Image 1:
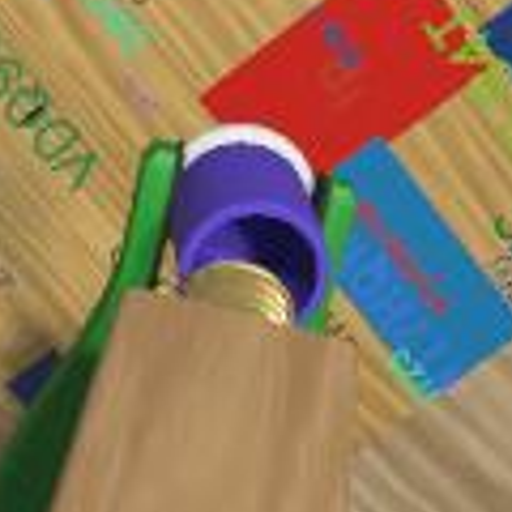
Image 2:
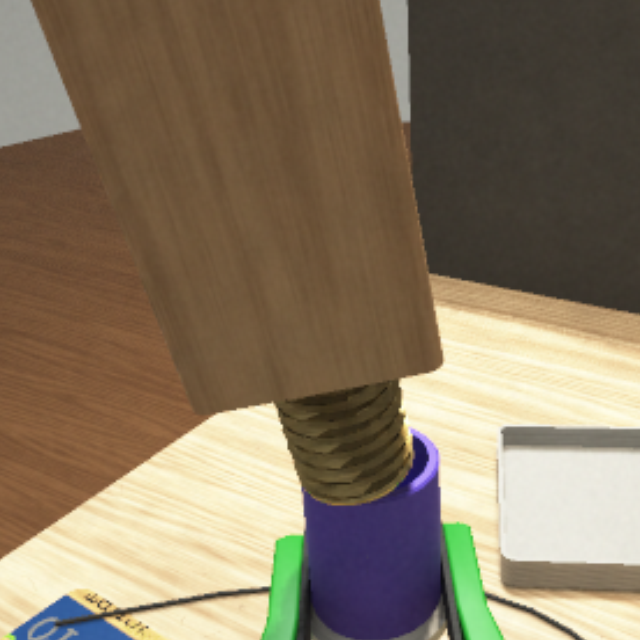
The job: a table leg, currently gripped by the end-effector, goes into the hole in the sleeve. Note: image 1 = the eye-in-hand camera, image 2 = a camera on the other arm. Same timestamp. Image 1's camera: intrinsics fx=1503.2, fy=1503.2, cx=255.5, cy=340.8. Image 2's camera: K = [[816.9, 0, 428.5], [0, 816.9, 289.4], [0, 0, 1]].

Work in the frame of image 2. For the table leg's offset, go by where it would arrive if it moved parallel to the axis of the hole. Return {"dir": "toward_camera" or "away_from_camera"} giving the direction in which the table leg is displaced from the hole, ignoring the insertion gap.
{"dir": "toward_camera"}
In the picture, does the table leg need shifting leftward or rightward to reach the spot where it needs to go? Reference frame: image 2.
It needs shifting rightward.
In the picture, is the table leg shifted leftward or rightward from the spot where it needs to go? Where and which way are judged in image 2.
It's shifted leftward.
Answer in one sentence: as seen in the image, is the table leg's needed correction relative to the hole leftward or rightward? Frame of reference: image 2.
Its needed correction is rightward.
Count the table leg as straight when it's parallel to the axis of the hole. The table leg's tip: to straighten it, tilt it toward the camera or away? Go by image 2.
Toward, by 7°.
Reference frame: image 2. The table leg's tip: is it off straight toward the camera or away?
Away, by 7°.
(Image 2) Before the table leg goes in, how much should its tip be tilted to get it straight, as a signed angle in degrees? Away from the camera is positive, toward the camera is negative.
-7°
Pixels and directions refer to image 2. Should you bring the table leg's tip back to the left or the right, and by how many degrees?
The left, 9°
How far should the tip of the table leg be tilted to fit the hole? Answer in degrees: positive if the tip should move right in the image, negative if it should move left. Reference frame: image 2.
-9°
